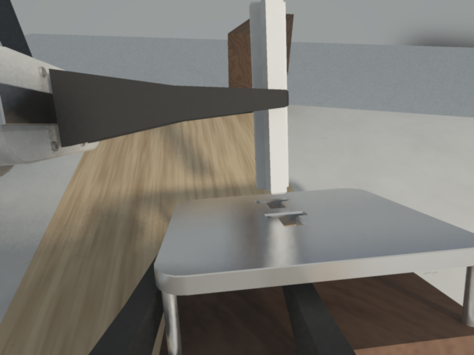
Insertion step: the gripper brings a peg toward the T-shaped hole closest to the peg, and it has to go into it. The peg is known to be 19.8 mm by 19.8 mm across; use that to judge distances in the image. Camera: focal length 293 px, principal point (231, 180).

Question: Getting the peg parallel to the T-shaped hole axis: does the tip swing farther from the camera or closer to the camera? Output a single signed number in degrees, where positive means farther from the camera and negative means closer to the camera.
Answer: -0.3
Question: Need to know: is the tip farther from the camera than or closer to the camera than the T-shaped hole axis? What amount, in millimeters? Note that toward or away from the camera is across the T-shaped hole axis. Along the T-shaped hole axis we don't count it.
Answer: Hard to tell from this view: probably between 8.0 mm closer and 3.0 mm farther. A closer look or another angle would help.
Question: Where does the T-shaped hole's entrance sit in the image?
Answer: (275, 203)
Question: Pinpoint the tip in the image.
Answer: (275, 190)
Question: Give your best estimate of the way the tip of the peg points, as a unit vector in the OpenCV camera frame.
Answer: [0.05, 0.98, 0.19]
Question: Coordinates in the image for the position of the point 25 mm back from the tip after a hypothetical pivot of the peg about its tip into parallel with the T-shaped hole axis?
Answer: (273, 150)
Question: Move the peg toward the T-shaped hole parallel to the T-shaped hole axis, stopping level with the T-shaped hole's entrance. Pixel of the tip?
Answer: (275, 203)
